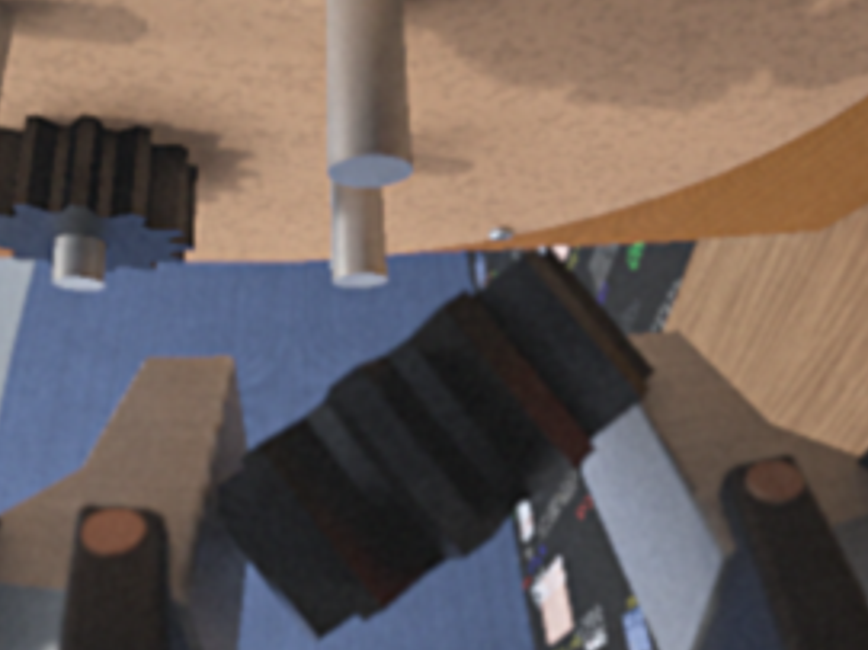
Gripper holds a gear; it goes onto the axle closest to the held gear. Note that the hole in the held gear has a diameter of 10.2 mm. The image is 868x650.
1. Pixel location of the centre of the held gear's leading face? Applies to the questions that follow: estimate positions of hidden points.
x=383, y=382
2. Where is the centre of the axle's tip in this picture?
x=370, y=172
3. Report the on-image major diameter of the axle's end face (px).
86
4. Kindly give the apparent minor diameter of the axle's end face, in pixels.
32
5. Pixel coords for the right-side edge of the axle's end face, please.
x=413, y=170
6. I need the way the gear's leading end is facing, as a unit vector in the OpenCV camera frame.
[-0.61, -0.74, 0.27]
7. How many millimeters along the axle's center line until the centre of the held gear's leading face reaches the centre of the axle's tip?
24 mm
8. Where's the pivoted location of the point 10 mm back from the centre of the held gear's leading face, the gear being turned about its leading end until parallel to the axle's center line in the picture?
x=389, y=481
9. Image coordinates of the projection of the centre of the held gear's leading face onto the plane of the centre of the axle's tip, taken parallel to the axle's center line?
x=372, y=162
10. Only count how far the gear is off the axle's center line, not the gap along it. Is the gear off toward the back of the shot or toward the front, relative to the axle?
Toward the front
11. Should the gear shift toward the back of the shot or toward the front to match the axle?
Toward the back
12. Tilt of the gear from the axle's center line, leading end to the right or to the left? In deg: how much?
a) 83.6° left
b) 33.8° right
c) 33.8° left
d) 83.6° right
c
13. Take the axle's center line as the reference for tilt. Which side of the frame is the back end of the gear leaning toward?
Right
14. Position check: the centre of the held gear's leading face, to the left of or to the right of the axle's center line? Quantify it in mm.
0 mm
